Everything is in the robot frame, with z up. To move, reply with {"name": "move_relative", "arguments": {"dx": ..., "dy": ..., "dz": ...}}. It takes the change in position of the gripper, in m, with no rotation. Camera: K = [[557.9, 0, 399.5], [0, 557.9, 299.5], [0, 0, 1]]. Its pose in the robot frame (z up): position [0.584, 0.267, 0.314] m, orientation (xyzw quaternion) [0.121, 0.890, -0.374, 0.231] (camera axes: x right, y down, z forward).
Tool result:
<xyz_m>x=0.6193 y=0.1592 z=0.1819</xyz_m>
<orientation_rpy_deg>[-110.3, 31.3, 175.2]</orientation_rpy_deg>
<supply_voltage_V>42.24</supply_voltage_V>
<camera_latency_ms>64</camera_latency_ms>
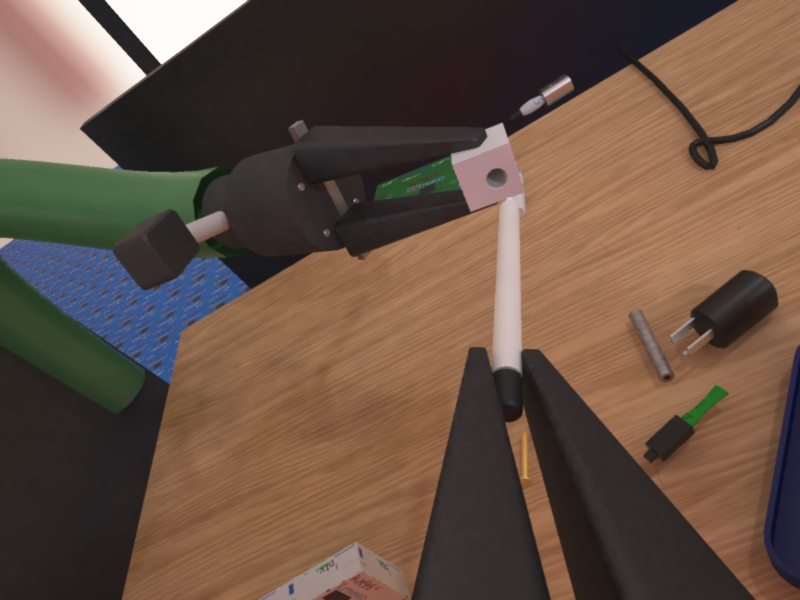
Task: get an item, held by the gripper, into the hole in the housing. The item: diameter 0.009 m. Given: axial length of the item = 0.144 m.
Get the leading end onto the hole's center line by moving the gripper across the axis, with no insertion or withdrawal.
{"name": "move_relative", "arguments": {"dx": 0.0029, "dy": -0.0009, "dz": 0.0046}}

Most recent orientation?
[-110.3, 31.3, 175.2]
